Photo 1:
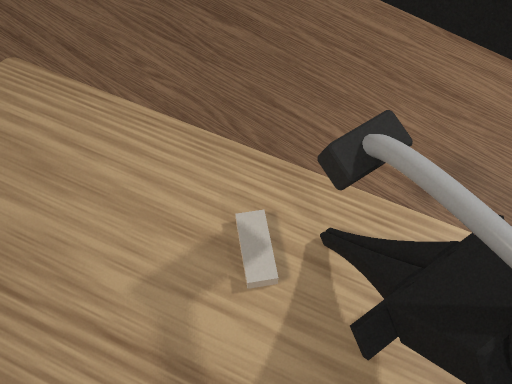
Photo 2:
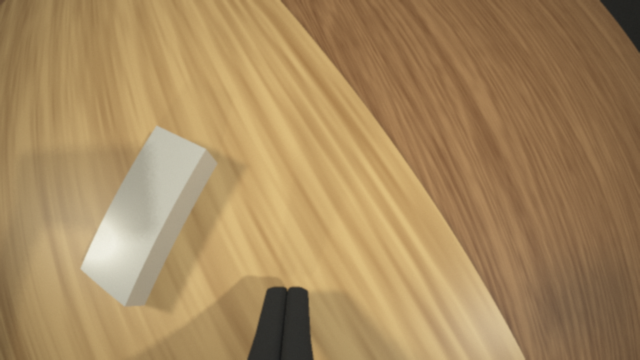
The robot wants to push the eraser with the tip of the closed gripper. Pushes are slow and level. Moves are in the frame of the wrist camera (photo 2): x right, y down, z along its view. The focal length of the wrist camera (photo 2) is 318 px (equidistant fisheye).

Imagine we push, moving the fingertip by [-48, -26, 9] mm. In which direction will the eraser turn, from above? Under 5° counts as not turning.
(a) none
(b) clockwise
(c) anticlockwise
c

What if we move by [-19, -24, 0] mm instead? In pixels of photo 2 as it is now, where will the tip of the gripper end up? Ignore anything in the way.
[223, 216]

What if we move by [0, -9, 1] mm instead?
[287, 267]
